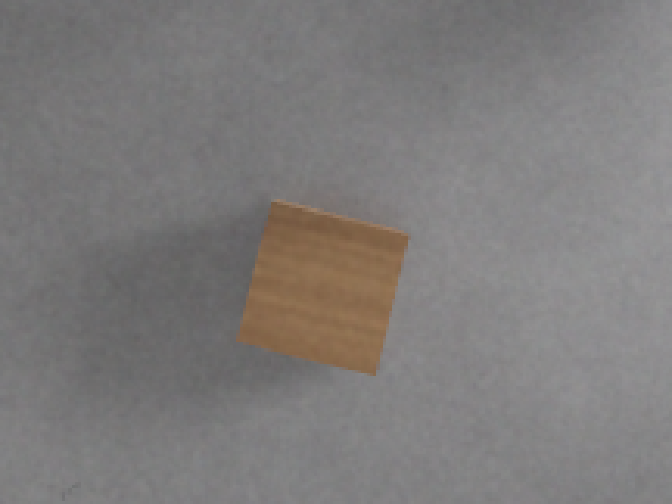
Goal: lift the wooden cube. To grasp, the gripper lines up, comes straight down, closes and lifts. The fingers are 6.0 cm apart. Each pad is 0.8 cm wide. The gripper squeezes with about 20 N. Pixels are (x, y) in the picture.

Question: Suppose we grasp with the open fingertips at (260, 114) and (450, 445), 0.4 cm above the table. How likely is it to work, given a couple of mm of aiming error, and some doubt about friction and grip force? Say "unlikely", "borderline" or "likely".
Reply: borderline
